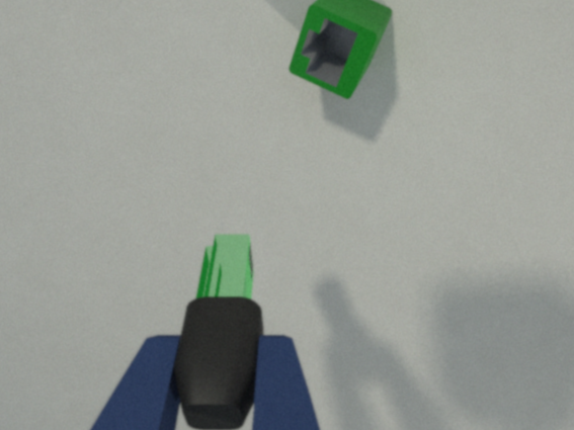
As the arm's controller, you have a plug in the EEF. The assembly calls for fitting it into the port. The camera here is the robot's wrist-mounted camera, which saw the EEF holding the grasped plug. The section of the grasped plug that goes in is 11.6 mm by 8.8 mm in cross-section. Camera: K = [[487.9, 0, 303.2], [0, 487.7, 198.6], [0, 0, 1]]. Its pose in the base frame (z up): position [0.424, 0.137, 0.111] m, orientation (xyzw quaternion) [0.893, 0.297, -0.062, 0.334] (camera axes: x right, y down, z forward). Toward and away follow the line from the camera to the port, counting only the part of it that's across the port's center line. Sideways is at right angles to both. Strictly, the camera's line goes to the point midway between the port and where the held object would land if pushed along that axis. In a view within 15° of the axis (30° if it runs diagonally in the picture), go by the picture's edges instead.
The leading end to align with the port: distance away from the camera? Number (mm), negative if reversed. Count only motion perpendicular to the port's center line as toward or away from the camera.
-33.3

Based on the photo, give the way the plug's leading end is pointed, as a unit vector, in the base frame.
[-0.33, -0.05, -0.94]

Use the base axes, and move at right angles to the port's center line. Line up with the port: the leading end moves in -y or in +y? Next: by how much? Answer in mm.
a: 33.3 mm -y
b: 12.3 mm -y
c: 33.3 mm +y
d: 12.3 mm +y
c

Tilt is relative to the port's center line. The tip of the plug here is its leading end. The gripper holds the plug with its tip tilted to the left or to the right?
The tip is tilted to the left.

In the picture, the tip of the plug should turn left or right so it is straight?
right

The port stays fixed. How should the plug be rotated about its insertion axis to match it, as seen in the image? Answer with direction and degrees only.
clockwise 18 degrees

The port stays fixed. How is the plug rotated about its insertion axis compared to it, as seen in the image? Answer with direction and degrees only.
counterclockwise 18 degrees

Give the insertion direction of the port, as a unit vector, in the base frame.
[0.00, 0.00, -1.00]

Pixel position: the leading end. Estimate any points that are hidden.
x=235, y=253

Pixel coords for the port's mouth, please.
x=330, y=53

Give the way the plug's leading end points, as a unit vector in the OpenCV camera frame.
[0.00, -0.68, 0.73]

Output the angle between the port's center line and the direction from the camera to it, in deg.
24 degrees

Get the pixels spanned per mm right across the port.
5.0

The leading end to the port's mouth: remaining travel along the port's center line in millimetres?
28.2 mm

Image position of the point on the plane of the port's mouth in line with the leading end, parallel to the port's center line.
x=283, y=178

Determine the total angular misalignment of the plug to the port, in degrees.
19 degrees
